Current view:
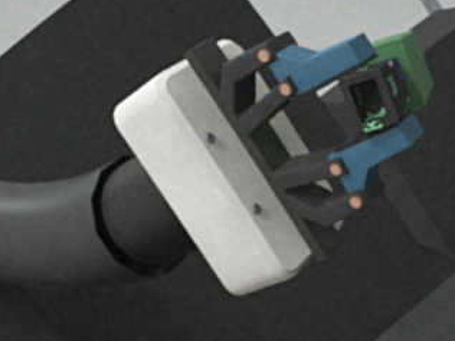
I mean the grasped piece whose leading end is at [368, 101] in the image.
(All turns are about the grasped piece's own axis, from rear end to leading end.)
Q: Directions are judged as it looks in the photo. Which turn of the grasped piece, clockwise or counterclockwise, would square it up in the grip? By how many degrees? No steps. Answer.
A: Counterclockwise, 11.3°
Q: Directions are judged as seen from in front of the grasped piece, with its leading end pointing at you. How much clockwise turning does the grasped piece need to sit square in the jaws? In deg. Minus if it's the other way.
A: -11.3
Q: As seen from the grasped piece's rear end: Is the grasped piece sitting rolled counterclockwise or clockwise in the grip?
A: Counterclockwise
